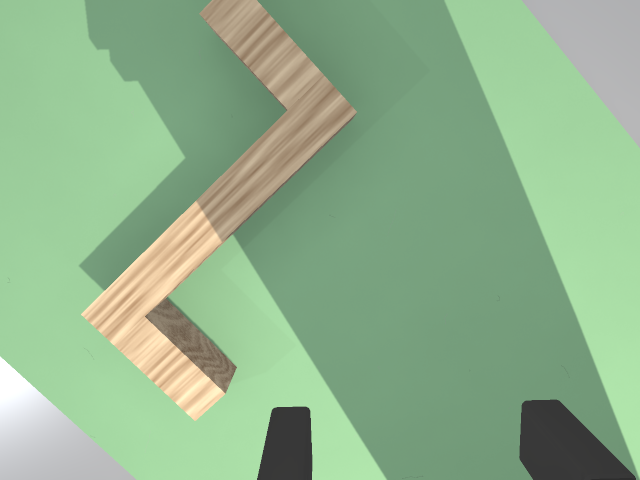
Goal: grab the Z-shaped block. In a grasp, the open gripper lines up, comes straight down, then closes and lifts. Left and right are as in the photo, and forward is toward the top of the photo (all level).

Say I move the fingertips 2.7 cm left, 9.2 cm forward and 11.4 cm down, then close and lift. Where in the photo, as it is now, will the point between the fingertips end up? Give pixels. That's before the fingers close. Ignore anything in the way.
(313, 103)

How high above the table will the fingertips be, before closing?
1.0 cm

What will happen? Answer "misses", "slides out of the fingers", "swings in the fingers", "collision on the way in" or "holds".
holds

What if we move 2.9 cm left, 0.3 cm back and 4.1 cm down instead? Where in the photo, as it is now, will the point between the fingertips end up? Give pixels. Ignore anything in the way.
(303, 366)

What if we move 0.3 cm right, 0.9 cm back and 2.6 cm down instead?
(407, 410)

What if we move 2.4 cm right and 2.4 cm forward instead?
(524, 341)

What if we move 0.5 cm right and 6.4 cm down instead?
(393, 333)
